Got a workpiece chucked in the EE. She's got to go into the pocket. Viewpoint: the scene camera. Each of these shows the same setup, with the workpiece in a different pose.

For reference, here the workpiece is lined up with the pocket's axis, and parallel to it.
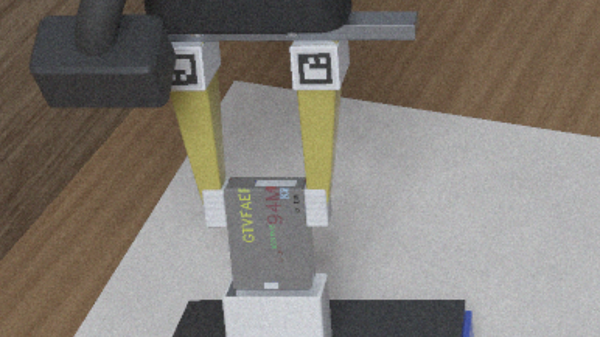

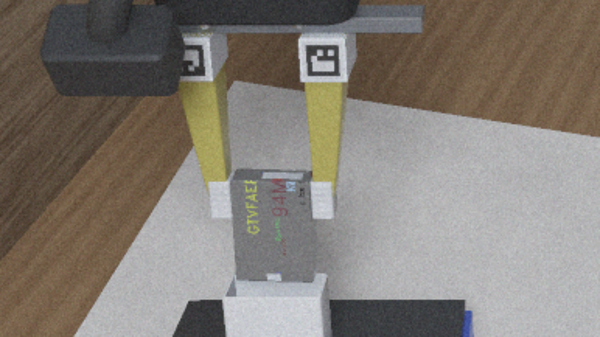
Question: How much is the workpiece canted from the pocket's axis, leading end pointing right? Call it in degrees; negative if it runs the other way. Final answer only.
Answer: -2
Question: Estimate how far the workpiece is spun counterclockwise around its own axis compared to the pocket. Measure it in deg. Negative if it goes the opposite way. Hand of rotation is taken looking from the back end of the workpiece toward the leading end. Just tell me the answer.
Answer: 0
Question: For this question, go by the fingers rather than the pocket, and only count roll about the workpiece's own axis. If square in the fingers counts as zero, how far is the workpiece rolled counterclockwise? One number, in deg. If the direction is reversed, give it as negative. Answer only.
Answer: 0
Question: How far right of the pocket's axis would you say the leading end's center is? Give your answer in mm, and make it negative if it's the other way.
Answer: 1.2
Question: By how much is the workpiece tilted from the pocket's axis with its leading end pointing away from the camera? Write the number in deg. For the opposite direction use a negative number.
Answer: 1
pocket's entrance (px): (275, 285)
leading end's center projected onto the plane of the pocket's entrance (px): (277, 279)

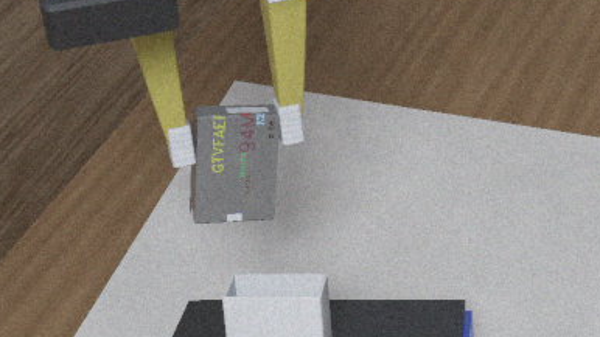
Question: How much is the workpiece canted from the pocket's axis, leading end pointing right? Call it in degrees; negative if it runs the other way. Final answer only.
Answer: -7
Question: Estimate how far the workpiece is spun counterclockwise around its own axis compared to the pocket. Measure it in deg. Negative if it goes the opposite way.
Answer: 22
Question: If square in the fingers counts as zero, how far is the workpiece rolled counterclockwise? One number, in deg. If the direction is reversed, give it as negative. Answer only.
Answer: 0
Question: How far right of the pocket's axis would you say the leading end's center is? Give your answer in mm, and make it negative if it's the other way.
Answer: -14.0
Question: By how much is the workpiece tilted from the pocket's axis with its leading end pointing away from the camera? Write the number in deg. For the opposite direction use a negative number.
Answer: -1
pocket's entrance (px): (275, 285)
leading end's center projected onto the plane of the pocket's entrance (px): (239, 288)

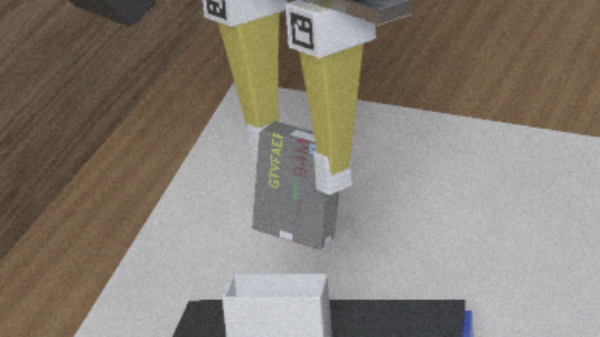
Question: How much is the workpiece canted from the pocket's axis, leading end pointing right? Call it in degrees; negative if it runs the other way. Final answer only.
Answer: -8
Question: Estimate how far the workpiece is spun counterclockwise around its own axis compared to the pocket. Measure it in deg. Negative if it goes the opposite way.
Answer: -18
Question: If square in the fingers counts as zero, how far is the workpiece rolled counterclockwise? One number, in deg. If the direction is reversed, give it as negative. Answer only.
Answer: 24
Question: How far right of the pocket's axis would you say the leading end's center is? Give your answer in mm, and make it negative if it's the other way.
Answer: 8.7
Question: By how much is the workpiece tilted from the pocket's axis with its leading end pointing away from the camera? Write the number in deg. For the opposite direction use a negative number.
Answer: 2
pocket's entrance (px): (275, 285)
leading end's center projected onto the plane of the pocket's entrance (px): (296, 272)

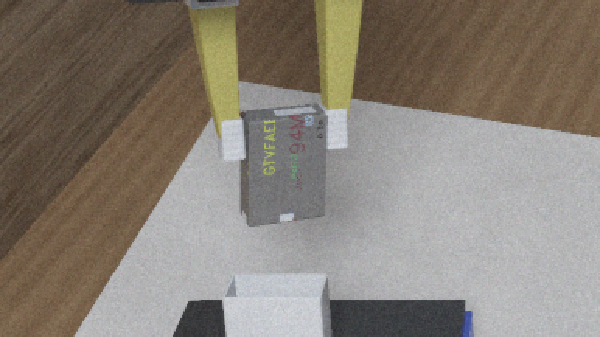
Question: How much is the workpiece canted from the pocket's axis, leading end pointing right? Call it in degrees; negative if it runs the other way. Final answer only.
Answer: -5
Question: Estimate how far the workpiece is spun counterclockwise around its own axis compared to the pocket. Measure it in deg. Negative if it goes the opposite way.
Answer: 27
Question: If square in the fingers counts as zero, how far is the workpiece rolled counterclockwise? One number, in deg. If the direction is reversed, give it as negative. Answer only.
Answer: 4
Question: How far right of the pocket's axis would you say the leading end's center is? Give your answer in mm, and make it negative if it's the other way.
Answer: 5.1
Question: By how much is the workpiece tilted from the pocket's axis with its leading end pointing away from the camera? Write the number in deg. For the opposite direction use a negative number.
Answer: 1
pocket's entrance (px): (275, 285)
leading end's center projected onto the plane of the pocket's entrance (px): (288, 282)
